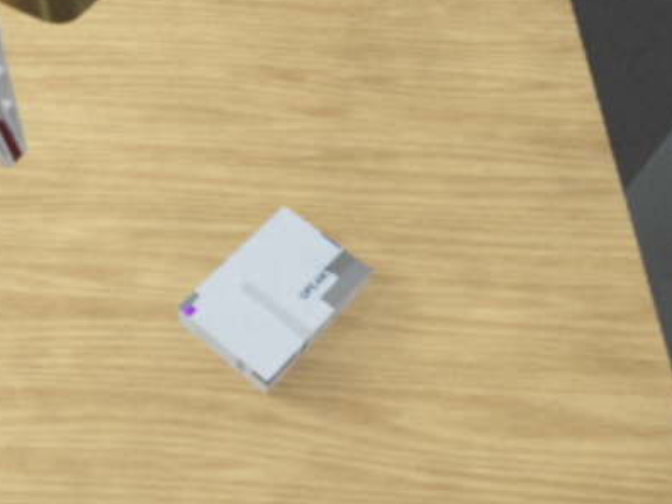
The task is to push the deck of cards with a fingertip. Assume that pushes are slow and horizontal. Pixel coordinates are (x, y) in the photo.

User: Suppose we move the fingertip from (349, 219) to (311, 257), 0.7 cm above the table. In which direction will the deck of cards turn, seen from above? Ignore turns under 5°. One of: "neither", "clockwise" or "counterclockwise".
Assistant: neither
